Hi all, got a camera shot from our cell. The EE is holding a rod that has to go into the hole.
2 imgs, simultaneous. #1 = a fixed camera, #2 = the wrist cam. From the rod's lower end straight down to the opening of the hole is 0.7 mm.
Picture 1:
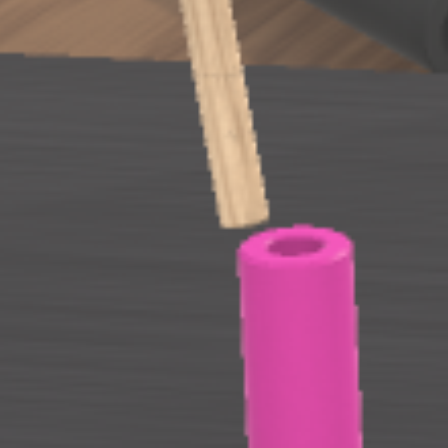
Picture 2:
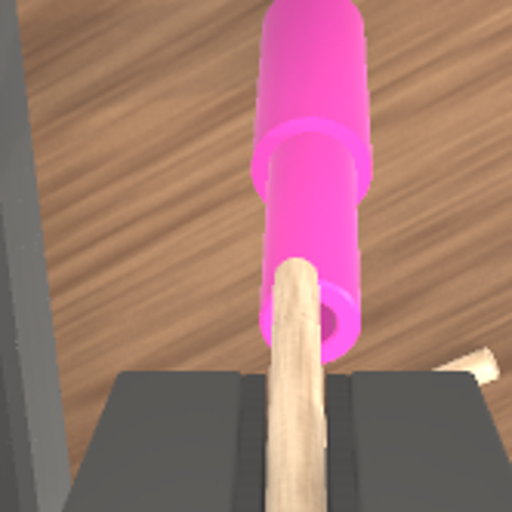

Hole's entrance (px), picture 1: (295, 244)
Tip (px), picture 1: (245, 224)
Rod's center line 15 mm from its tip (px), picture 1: (216, 62)
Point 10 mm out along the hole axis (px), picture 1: (289, 139)
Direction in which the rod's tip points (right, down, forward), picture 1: [0.18, 0.98, -0.02]
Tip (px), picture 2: (296, 278)
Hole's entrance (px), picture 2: (310, 324)
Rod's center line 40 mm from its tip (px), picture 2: (296, 486)
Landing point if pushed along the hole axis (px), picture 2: (296, 274)
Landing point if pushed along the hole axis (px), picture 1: (246, 231)
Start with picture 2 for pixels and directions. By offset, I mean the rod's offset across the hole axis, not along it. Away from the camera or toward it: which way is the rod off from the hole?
toward
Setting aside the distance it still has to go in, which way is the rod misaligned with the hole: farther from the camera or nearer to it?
Nearer
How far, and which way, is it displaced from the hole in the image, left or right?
2 mm left
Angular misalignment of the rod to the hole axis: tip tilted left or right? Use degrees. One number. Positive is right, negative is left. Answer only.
-0.7
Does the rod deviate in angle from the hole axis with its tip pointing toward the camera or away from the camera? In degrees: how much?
Away, 15.6°
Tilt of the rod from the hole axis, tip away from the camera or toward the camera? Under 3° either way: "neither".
Away
